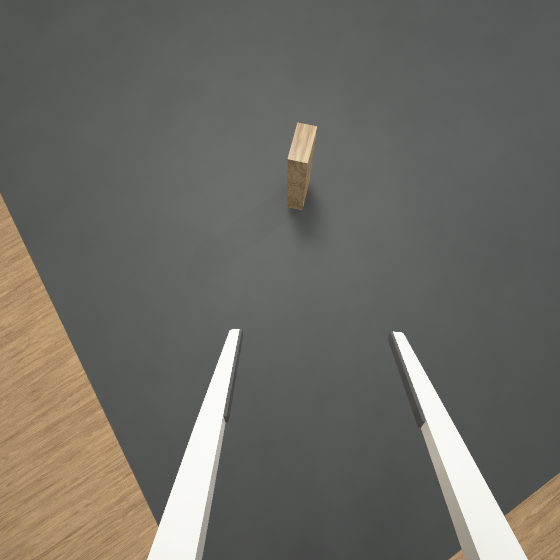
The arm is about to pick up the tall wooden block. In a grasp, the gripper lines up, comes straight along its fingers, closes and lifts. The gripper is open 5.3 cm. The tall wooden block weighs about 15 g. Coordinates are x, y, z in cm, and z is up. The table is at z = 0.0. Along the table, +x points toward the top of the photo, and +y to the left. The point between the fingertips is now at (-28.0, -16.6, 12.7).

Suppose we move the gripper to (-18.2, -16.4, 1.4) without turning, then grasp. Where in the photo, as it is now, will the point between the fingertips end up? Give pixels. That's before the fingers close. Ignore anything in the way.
(296, 214)

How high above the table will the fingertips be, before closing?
1.4 cm

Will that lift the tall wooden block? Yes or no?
No
